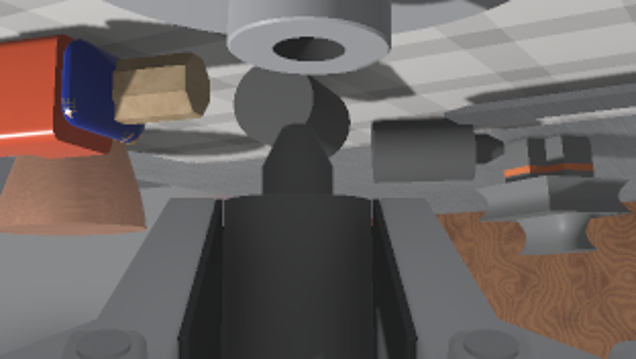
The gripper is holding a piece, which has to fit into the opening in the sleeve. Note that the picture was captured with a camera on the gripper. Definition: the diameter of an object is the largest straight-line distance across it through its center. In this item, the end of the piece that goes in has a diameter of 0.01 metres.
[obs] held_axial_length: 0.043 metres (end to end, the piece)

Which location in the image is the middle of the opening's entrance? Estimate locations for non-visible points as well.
(308, 49)

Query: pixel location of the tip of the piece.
(297, 126)

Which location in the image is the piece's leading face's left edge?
(282, 126)

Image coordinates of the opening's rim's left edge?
(272, 48)

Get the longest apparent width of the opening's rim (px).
73 px

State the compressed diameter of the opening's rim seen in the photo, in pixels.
25 px

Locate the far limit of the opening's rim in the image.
(308, 61)

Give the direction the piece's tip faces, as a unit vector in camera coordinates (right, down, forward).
[0.00, -0.97, 0.25]

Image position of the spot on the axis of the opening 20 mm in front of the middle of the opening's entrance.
(305, 186)

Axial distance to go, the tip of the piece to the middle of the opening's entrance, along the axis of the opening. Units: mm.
11.3 mm

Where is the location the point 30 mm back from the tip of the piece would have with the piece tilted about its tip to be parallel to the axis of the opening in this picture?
(291, 347)

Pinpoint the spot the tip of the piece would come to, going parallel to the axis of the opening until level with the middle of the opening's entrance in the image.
(299, 52)

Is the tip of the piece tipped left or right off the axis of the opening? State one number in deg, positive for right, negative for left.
-1

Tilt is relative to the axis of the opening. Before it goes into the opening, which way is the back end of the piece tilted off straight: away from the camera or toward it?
The back end is tilted 3° away from the camera.

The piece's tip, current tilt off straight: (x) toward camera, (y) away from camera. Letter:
x

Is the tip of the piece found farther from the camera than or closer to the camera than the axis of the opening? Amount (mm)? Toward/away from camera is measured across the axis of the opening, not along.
farther, 1.1 mm
